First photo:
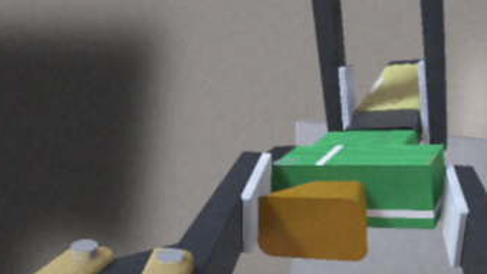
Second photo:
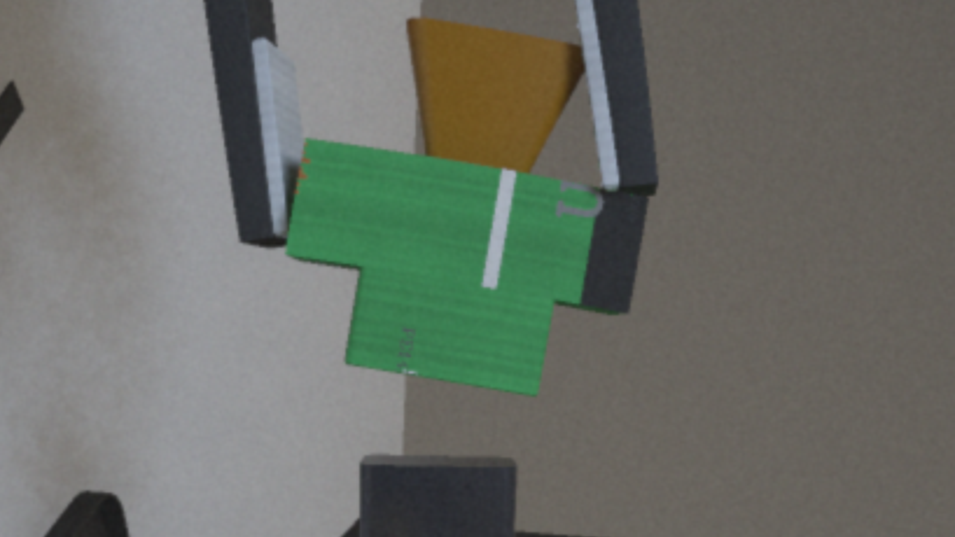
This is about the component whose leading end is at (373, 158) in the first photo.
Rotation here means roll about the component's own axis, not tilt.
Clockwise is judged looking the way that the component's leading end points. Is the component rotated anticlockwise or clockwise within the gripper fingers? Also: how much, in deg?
Anticlockwise, 10°
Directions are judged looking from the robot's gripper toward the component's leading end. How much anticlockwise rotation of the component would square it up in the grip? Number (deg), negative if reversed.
-10
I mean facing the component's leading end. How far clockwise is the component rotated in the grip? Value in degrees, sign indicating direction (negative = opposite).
10
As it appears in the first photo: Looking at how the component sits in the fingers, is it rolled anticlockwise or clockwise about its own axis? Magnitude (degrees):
Anticlockwise, 10°
